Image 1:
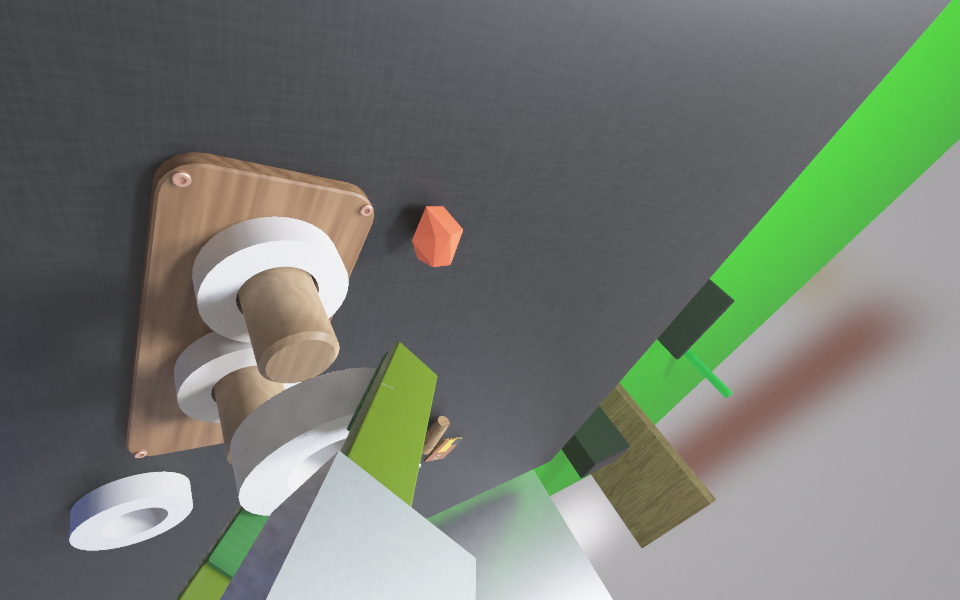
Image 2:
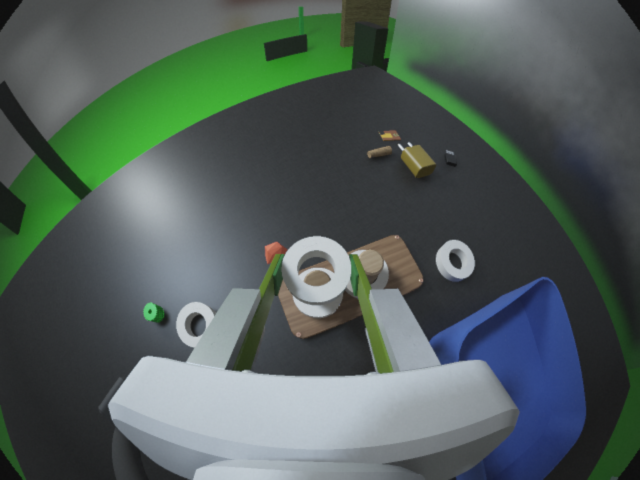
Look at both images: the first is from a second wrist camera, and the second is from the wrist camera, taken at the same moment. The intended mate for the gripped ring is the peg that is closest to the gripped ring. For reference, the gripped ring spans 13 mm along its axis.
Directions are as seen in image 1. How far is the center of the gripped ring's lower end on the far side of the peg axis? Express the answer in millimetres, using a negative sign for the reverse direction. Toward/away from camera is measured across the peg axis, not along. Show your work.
Image 1: leading end at [326, 422], peg at [302, 362]
Image 2: leading end at [316, 273], peg at [317, 283]
Let g be the gap along the axis, d the offset away from image 1's camera, and s the offset to the right in image 1
s ≈ 1.1 mm
In image 1 it looks 18.7 mm out along the axis: 0.81 g + 0.59 d = 18.7
In image 2 it looks -0.5 mm across the axis (right is positive): 0.7 d - 0.71 s = -0.5
Solving: g = 22.8 mm, d = 0.4 mm
Answer: 0.4

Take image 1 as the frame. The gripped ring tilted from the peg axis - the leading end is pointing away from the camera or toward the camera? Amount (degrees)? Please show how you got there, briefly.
If it were straight, the gripped ring would be seen about 62° from end-on
It's seen about 62° from end-on
Its tail end leans 62 - 62 = 0°
Answer: 0°
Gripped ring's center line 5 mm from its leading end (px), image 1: [331, 437]
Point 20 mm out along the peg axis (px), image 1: [319, 415]
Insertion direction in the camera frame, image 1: [-0.48, -0.69, 0.54]
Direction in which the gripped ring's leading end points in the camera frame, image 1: [-0.48, -0.69, 0.55]
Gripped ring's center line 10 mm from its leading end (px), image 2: [316, 269]
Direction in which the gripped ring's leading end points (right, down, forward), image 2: [0.00, 0.44, 0.90]
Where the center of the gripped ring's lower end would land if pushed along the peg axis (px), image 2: [316, 281]
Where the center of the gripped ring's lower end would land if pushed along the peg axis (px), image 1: [305, 361]

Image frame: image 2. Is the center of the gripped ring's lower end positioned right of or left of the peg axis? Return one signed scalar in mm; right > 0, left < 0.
-0.5

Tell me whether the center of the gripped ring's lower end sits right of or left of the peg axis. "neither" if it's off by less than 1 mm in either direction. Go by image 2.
neither

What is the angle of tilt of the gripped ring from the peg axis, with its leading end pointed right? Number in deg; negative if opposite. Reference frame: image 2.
0

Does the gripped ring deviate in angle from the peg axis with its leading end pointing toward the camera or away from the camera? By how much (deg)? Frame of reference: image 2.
0°
